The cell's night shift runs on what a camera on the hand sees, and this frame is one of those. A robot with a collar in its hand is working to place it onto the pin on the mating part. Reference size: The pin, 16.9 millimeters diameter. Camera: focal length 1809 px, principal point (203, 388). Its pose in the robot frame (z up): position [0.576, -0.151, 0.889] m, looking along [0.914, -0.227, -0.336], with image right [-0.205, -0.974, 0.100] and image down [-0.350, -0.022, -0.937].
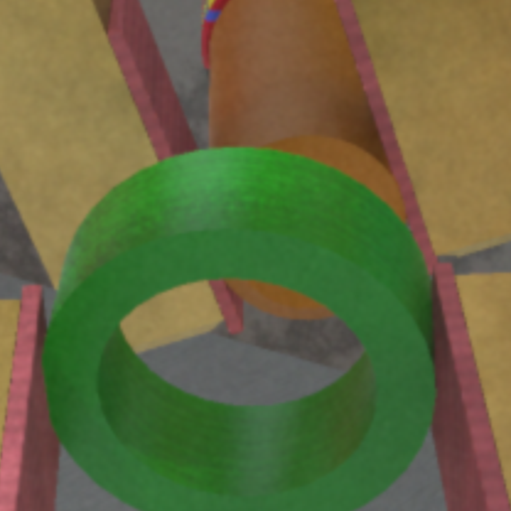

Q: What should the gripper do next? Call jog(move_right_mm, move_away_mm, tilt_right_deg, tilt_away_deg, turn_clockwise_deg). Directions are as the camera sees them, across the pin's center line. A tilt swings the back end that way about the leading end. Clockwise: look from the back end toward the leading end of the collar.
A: jog(5.2, 5.5, 5, -12, 0)
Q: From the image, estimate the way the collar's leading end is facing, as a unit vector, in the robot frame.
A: [0.91, -0.24, 0.34]
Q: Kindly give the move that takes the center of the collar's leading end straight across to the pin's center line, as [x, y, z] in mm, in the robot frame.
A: [-0.7, -6.1, -4.4]
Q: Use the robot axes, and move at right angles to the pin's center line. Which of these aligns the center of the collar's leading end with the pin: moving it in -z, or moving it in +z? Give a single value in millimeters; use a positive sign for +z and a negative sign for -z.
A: -4.4
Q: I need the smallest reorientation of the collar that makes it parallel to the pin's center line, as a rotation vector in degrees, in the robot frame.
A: [2, 12, 3]
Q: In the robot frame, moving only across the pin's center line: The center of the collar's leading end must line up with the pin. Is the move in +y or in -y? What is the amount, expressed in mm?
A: -y, 6.1 mm
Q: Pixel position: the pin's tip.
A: (308, 238)
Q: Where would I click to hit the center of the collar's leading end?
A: (245, 304)
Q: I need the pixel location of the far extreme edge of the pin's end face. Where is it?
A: (313, 308)
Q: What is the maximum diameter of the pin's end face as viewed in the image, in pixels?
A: 153 px
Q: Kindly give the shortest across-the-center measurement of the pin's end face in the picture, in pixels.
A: 141 px
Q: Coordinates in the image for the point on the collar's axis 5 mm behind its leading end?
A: (241, 348)
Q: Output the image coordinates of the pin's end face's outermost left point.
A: (232, 245)
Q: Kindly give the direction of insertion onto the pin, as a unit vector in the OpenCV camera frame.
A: [0.01, -0.46, 0.89]
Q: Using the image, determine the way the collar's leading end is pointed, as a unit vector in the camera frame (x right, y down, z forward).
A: [0.08, -0.63, 0.77]
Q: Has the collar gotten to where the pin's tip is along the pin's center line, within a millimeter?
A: No
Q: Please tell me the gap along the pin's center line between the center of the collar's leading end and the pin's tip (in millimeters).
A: 24.1 mm
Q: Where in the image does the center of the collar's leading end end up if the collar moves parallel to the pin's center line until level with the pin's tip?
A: (241, 182)
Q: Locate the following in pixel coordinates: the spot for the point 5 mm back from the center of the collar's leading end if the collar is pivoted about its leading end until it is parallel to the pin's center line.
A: (246, 335)
